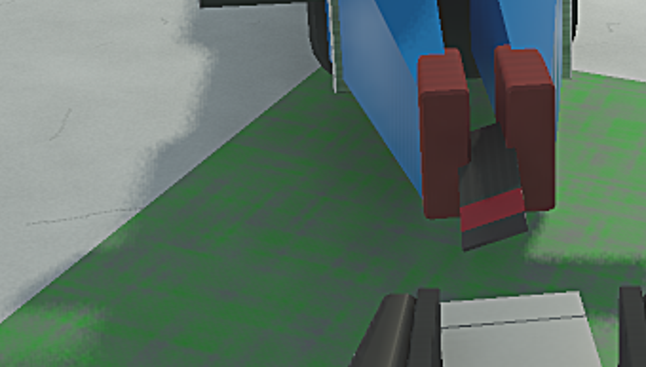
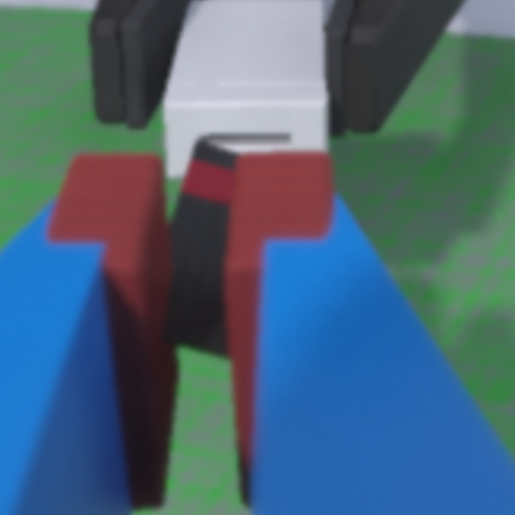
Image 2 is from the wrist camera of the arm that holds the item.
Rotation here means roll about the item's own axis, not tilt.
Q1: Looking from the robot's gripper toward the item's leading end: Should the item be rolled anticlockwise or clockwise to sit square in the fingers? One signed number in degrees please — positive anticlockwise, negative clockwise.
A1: 18
